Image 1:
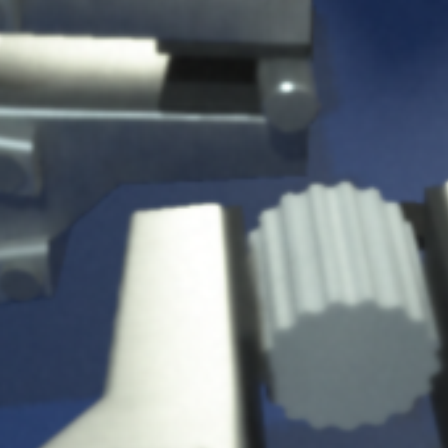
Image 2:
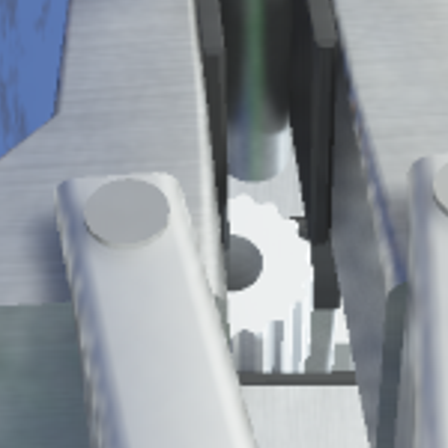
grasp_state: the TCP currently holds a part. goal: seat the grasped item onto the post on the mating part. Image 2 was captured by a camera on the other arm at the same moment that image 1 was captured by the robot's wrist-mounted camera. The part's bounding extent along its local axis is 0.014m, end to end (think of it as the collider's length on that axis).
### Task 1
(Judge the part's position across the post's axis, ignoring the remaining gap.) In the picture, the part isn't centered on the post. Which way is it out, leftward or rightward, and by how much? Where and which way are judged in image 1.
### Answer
Rightward, 1.3 mm
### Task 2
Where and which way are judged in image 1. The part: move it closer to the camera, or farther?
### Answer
Closer
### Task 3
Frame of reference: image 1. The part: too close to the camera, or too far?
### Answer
Too far
